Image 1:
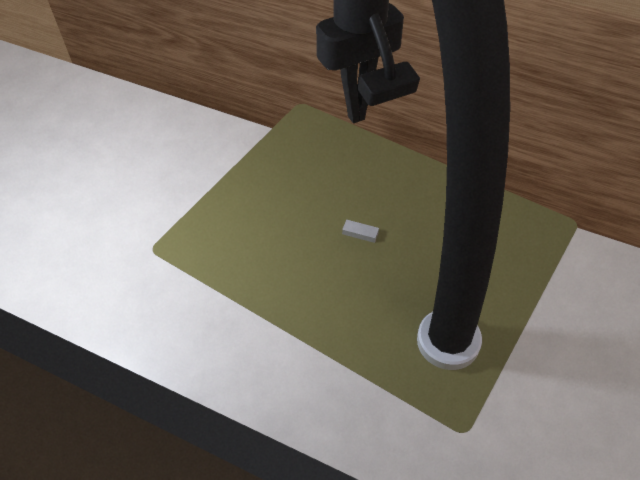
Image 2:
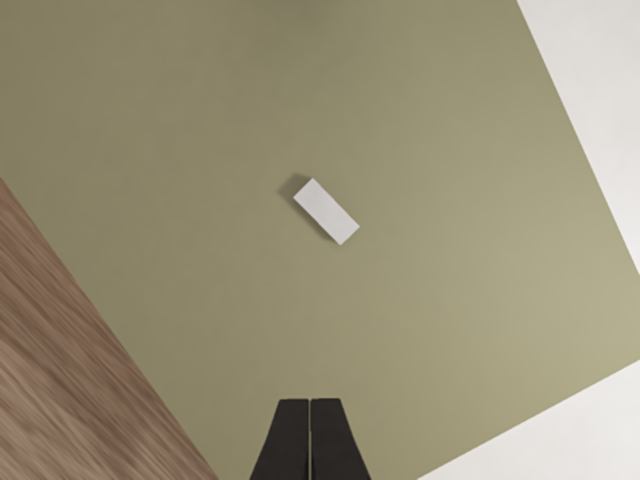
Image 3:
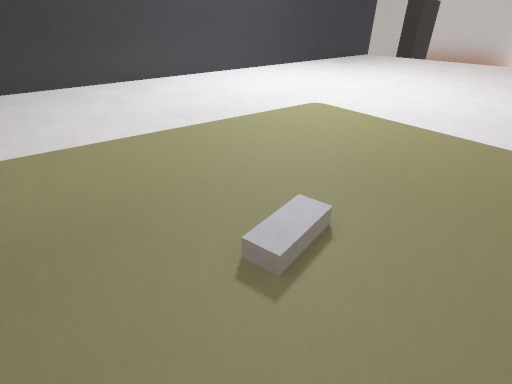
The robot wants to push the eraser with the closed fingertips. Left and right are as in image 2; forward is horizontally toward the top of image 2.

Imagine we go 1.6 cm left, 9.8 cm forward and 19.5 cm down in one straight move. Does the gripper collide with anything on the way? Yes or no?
No
